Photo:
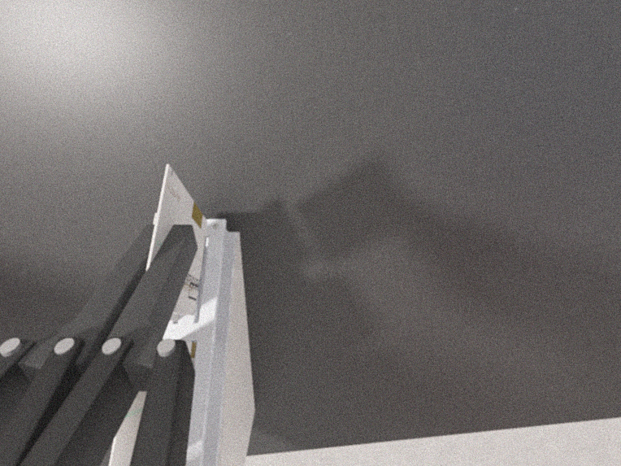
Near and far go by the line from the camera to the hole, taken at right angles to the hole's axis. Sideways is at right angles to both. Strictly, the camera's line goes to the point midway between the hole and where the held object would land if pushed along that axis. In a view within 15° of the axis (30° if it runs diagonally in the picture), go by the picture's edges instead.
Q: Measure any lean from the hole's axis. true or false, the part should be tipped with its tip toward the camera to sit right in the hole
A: true
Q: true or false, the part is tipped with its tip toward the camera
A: false
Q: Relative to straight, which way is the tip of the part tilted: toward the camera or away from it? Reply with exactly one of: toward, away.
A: away
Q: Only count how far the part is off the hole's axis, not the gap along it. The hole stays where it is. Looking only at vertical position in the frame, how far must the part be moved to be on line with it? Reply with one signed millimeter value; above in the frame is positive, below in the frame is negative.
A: -5 mm
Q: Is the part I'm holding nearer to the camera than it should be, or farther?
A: It's nearer than it should be.
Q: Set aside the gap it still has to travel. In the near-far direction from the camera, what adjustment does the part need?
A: Move it farther from the camera.
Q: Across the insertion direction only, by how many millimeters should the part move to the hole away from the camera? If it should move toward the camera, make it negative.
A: +7 mm
